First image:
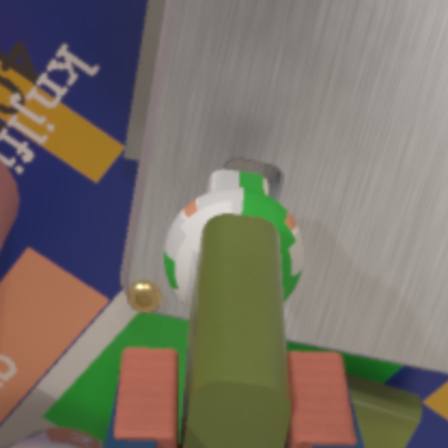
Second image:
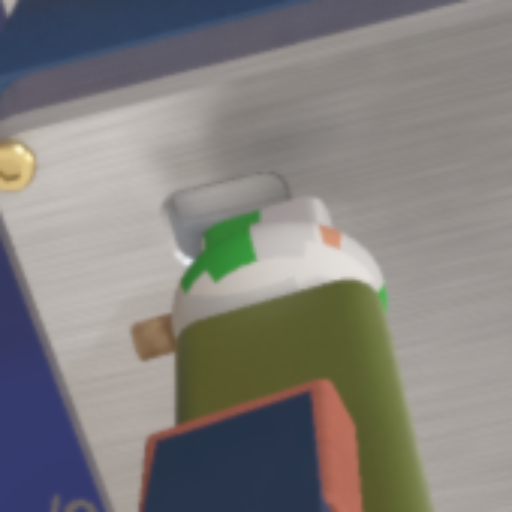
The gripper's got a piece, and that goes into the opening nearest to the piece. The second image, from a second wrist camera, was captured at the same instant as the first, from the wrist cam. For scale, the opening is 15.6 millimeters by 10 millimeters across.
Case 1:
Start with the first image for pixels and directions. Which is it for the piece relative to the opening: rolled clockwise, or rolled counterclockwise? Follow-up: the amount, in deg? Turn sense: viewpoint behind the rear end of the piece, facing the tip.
3° counterclockwise
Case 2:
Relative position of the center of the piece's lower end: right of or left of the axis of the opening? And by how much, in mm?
2.0 mm left
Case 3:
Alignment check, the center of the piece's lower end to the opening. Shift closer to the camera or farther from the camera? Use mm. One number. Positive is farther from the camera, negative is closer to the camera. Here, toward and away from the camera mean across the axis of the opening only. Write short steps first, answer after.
The first image: tip at [233, 209], opening at [246, 201]
The second image: tip at [270, 241], opening at [230, 219]
Let g be the gap along the axis, d the offset away from the first image's camera, and s the offset to the right in the first image
s ≈ -2.0 mm
In the first image it looks 1.6 mm out along the axis: 0.51 g + 0.86 d + 0.01 s = 1.6
In the second image it looks 4.9 mm across the axis (right is positive): -0.92 d + 0.39 s = 4.9
Solving: g = 13.6 mm, d = -6.2 mm
So: 6.2
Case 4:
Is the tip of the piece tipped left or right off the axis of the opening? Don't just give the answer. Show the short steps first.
Tip at [233, 209]
50 mm back along its center line: [231, 410]
If it were straight, that would be at [208, 418]
The difference has a component of 21.6 px right
At about 8.24 px/mm, that's 21.6 / 8.24 = 2.6 mm
Its rear end leans asin(2.6 / 50) = 3° that way, so its tip points left
So: left
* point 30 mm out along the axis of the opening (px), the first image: [236, 299]
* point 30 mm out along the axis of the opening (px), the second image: [225, 343]
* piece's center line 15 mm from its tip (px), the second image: [278, 310]
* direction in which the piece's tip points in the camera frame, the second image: [0.02, -0.48, 0.87]
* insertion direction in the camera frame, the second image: [0.07, -0.45, 0.89]
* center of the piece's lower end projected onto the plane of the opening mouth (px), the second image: [269, 191]
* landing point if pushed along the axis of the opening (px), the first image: [238, 170]
